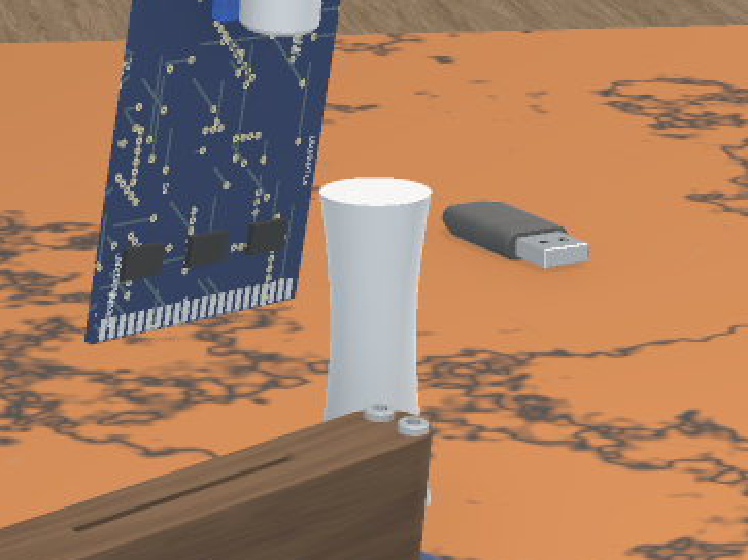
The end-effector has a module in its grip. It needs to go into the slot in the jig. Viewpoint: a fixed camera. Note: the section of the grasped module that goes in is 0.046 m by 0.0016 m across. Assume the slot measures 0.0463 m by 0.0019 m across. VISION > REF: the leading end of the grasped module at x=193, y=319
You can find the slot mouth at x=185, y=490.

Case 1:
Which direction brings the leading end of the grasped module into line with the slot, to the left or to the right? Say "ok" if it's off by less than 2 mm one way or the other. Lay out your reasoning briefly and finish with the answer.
Leading end at x=193, y=319, slot at x=185, y=490
Gap along the axis ≈ 27.8 mm
Pushed straight in, it lands at x=181, y=479
Its miss has a component of 5.3 px to the left
Scale that way ≈ 6.36 px/mm
Offset = 5.3 / 6.36 = 0.8 mm
Final answer: ok
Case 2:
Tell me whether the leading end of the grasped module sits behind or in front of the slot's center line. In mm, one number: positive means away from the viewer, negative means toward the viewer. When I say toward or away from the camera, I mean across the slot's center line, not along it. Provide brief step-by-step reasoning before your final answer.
Leading end at x=193, y=319, slot at x=185, y=490
Gap along the axis ≈ 27.8 mm
Pushed straight in, it lands at x=181, y=479
Its miss has a component of 10.8 px away from the viewer
Scale that way ≈ 2.48 px/mm
Offset = 10.8 / 2.48 = 4.4 mm
Final answer: 4.4
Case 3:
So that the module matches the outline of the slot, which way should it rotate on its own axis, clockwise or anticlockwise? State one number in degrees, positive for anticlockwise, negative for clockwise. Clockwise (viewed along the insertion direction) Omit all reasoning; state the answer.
-3
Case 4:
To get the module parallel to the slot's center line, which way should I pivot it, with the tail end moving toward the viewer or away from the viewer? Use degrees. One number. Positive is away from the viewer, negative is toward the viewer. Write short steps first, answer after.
If it were straight, the module would be seen about 69° from end-on
It's seen about 71° from end-on
Its tail end leans 71 - 69 = 2° away from the viewer, so its leading end points toward the viewer
Final answer: -2
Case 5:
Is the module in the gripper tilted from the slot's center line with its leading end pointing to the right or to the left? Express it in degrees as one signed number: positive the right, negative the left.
-4
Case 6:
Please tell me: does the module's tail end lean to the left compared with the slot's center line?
no
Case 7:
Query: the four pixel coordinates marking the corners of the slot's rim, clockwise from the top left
x=70, y=526, x=284, y=453, x=293, y=457, x=78, y=529
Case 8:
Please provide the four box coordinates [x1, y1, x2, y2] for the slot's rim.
[70, 453, 293, 529]
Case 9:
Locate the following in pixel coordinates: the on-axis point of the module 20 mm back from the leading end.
x=210, y=201
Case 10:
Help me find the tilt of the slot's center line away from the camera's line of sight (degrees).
66
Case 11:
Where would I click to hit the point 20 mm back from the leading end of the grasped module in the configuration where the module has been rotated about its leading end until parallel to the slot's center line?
x=202, y=201
